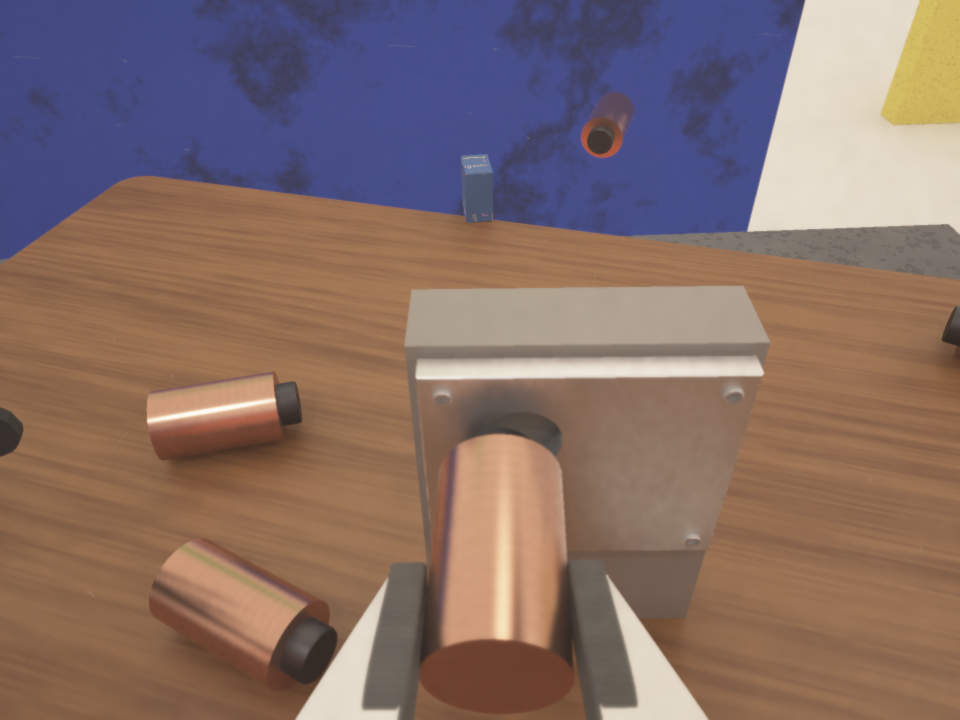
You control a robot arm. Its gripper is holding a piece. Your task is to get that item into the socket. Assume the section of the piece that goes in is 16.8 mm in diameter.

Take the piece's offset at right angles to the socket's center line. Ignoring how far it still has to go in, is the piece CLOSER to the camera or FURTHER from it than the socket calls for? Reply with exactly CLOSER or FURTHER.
FURTHER
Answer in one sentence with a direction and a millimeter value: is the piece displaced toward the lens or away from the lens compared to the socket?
It is displaced 0.8 mm away from the lens.
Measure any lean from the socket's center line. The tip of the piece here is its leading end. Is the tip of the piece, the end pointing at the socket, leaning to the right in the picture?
Yes
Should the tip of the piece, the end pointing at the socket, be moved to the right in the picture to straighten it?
No
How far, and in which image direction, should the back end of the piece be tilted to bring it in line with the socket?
2° to the right
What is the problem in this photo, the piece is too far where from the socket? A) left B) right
A
